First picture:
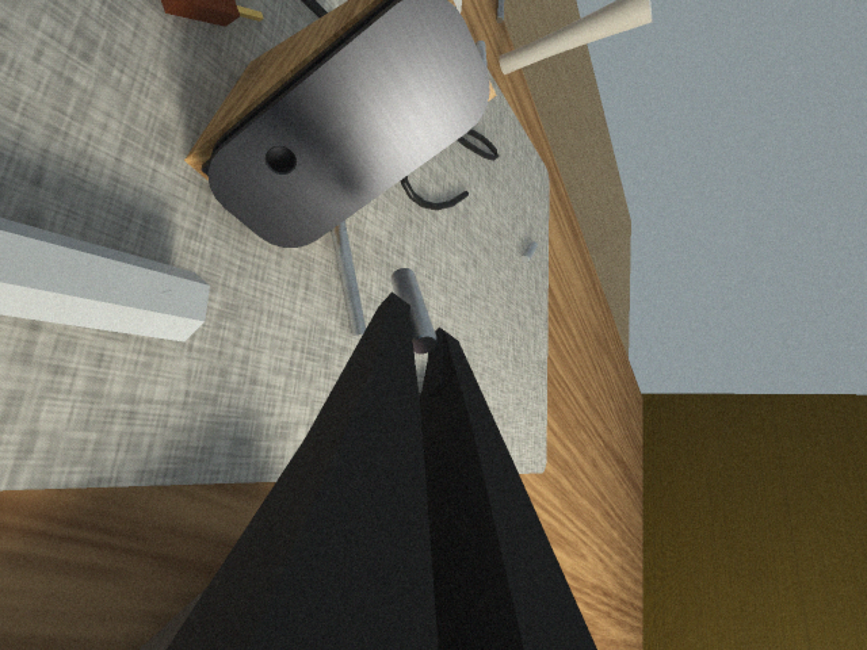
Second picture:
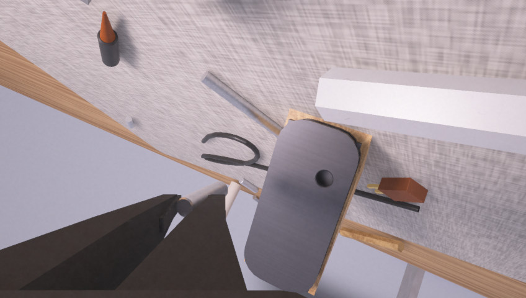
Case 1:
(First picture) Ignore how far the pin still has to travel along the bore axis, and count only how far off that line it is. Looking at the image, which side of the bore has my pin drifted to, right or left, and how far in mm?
Right, 31.1 mm
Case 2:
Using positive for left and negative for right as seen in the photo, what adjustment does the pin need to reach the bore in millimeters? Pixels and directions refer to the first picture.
+31.1 mm
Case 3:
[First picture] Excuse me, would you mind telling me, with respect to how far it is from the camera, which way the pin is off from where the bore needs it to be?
Too far from the camera
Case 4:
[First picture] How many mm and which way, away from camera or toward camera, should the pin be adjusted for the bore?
29.5 mm toward the camera.
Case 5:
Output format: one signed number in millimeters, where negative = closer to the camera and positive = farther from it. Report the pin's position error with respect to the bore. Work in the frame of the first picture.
29.5
